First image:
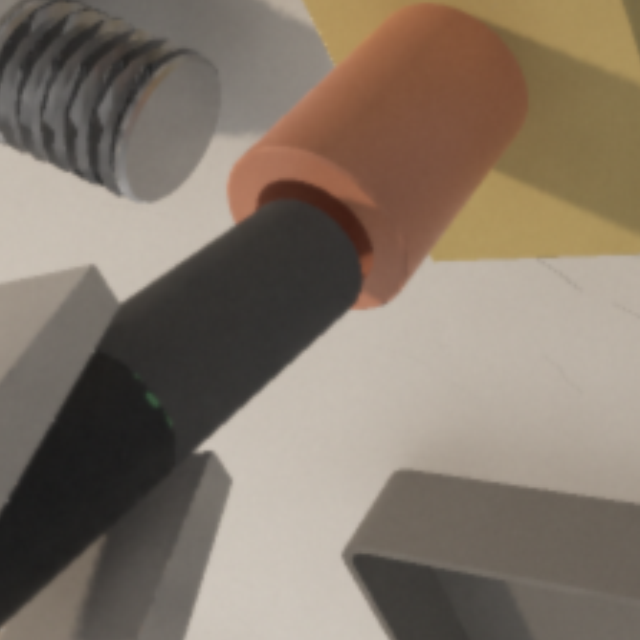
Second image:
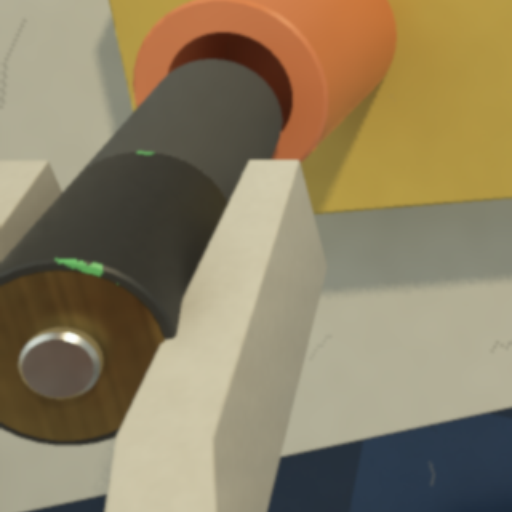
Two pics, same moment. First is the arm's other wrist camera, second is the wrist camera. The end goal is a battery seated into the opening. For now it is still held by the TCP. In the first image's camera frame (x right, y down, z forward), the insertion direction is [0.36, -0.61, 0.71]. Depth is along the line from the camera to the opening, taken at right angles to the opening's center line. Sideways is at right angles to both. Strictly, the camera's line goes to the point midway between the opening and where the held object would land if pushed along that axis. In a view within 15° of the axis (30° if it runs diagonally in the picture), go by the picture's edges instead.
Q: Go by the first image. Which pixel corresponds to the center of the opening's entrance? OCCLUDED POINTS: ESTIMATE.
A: (314, 234)
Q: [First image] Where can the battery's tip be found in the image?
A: (306, 258)
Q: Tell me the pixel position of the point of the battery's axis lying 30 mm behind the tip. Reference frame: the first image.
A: (100, 421)
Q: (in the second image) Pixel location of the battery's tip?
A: (216, 119)
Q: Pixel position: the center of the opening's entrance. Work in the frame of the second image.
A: (229, 94)
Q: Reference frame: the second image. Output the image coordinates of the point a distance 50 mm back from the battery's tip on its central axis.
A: (64, 358)
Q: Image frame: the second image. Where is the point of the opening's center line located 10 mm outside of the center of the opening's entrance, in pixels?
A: (192, 119)
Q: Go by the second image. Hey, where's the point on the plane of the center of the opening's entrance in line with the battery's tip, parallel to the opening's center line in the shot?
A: (230, 108)
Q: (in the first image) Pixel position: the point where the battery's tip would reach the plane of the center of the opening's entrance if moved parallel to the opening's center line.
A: (327, 234)
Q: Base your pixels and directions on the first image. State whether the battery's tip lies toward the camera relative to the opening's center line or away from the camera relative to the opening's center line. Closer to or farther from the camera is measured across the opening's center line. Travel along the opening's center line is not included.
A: Toward
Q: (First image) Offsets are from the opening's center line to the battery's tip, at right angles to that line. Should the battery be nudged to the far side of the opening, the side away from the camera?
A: Yes
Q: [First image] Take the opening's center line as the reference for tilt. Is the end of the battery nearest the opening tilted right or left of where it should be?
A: right
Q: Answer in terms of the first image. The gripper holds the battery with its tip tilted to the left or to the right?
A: The tip is tilted to the right.
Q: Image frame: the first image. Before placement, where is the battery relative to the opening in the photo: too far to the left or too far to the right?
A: It's too far to the right.
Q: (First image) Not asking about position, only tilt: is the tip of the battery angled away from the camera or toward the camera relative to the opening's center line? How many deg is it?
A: Away, 8.2 deg
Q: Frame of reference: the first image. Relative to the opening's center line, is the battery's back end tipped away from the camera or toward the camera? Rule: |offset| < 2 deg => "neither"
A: Toward
